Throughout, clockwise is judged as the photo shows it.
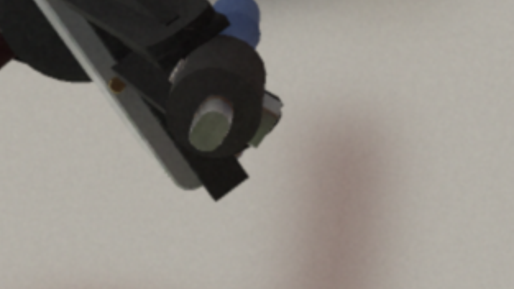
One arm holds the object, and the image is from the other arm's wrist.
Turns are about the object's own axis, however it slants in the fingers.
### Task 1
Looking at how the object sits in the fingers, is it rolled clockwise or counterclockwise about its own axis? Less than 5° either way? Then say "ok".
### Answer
Counterclockwise
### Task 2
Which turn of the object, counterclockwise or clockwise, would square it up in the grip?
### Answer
Clockwise
